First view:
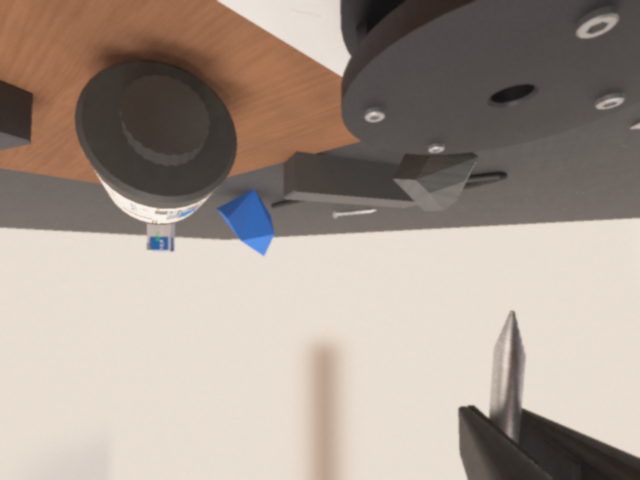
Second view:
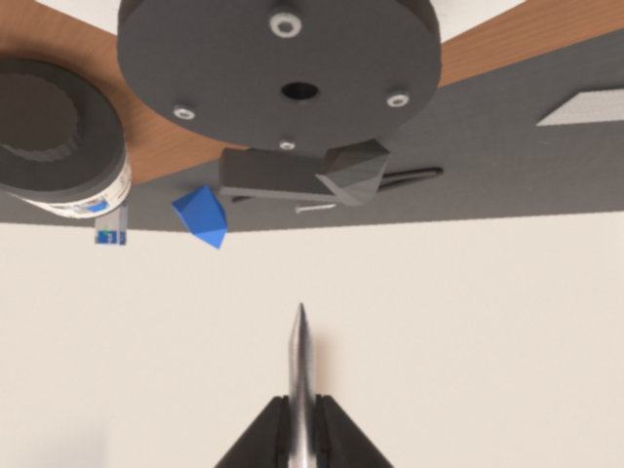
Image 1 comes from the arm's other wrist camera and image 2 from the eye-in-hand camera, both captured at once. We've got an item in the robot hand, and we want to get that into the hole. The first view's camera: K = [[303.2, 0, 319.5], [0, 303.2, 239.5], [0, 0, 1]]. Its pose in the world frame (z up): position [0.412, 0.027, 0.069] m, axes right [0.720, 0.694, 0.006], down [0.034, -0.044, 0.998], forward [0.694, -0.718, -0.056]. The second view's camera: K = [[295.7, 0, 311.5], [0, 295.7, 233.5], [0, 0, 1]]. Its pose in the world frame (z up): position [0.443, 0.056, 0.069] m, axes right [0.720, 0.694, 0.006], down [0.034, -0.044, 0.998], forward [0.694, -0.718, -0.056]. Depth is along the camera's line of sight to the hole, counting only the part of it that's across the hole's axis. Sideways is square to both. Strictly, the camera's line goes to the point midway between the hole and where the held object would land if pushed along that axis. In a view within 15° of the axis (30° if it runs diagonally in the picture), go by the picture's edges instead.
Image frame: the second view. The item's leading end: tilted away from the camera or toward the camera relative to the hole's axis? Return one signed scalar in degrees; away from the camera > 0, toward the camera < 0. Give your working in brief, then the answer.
Leading end at x=301, y=303
30 mm back along its center line: x=302, y=429
If it were straight, that would be at x=301, y=447
The difference has a component of 15.5 px away from the camera
At about 2.89 px/mm, that's 15.5 / 2.89 = 5.4 mm
Its tail end leans asin(5.4 / 30) = 10° that way, so its leading end points toward the camera
Answer: -10
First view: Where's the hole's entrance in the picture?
x=511, y=96
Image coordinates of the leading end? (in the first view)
x=512, y=311
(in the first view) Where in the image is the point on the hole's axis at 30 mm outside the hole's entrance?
x=517, y=239
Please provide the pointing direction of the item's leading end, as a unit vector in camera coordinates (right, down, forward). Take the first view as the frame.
[0.00, -0.99, -0.12]
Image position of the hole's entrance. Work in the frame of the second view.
x=299, y=94
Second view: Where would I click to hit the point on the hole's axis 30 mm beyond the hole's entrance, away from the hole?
x=300, y=233
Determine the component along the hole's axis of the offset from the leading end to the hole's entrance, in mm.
45.0 mm
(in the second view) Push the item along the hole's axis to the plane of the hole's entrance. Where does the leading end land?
x=300, y=100
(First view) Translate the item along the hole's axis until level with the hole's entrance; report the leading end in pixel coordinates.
x=504, y=103
